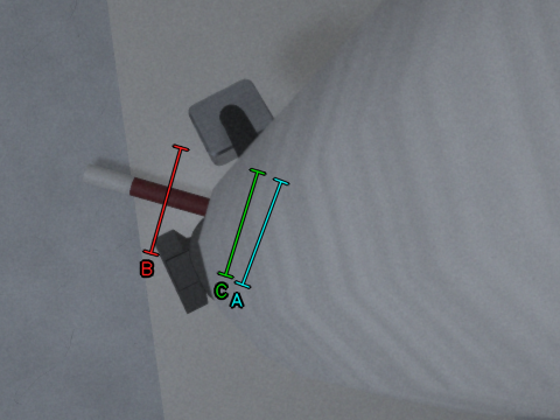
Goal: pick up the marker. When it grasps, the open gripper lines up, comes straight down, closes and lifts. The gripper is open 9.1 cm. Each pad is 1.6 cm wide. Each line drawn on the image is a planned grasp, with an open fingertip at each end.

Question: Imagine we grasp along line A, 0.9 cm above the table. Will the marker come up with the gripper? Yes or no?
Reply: No
